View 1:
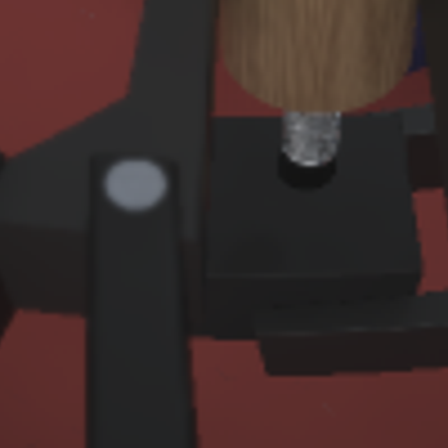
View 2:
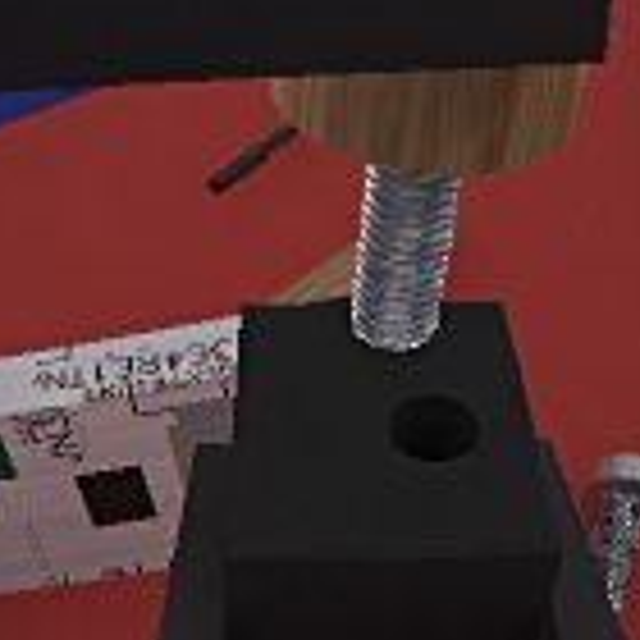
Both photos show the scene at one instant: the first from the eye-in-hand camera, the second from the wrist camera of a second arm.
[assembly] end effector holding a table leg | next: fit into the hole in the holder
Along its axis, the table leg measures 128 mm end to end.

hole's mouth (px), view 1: [305, 165]
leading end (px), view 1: [310, 146]
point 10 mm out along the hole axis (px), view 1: [308, 132]
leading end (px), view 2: [392, 325]
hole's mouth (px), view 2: [433, 427]
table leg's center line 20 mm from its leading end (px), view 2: [420, 133]
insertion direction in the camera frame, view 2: [0.00, 0.87, 0.50]
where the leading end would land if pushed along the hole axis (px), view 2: [384, 427]
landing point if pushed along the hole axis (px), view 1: [306, 191]

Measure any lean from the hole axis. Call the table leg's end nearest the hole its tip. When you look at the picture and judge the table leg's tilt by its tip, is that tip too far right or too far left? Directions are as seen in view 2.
The tip is too far left.

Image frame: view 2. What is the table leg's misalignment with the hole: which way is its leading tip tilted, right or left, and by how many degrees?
Left, 3 degrees

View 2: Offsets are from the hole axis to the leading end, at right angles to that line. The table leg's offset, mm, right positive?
-4.9 mm
